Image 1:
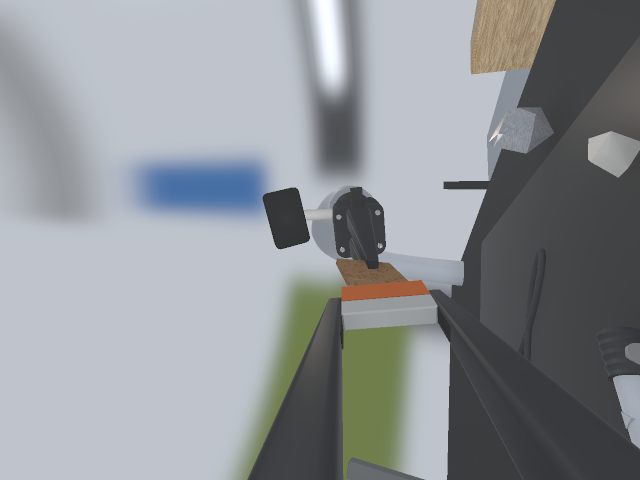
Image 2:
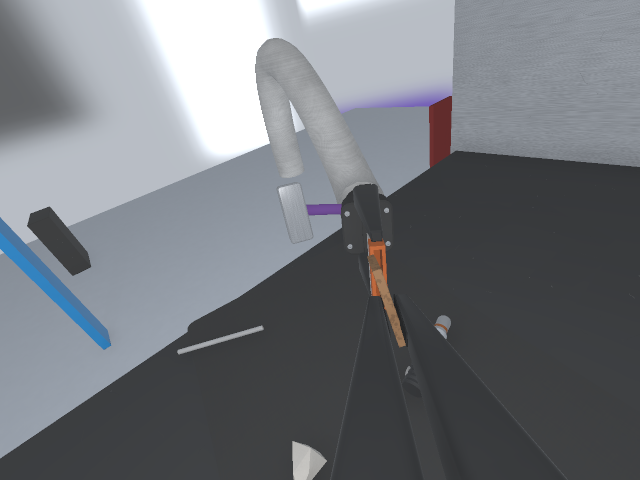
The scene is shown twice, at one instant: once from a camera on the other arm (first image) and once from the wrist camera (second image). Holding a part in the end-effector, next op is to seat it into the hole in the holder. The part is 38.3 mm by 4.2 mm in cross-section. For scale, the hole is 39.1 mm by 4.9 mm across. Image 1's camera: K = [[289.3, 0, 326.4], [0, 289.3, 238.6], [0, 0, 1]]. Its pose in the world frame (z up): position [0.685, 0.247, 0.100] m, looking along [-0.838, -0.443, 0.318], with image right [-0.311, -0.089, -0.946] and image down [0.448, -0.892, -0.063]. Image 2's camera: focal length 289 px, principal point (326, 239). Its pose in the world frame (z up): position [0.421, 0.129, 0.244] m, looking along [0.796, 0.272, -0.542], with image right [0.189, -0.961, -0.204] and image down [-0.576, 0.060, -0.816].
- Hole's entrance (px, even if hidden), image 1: (381, 290)
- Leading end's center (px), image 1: (379, 284)
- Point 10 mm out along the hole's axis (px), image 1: (379, 283)
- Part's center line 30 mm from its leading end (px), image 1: (365, 266)
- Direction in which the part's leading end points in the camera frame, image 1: [0.14, 0.24, -0.96]
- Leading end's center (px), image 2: (380, 285)
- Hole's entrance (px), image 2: (379, 279)
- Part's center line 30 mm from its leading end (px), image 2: (388, 303)
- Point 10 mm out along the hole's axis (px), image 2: (381, 287)
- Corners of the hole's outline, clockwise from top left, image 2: (373, 250), (381, 249), (385, 307), (377, 307)
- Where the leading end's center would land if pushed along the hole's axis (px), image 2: (379, 279)
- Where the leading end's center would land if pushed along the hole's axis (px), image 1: (381, 290)
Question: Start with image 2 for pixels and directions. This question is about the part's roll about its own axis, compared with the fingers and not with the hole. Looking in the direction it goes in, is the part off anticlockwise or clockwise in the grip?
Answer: anticlockwise
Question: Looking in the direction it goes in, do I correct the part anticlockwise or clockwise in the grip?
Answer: clockwise
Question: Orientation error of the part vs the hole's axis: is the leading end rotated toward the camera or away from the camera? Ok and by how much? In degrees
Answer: Away, 11°
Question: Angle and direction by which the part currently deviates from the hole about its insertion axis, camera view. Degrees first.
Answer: 15° counterclockwise
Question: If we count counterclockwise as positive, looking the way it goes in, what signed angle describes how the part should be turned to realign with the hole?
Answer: -15°
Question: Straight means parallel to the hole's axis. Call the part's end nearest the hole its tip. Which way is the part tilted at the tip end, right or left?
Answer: Left
